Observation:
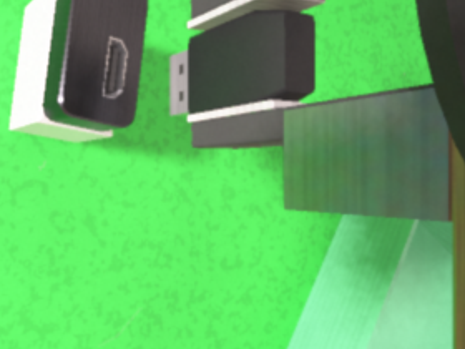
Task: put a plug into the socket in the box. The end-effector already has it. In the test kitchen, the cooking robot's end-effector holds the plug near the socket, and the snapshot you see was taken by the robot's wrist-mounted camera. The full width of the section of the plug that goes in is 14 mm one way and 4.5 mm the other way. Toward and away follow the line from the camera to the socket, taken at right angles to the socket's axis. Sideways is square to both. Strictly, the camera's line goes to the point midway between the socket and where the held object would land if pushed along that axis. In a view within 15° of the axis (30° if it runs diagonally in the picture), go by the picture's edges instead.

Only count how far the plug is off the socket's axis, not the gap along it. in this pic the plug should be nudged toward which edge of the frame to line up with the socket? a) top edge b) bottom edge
a

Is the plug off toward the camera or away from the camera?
away from the camera

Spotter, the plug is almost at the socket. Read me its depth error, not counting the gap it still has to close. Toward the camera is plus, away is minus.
-7.2 mm

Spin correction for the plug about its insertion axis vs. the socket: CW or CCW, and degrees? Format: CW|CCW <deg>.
CW 8

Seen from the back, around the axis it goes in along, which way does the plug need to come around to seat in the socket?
Clockwise
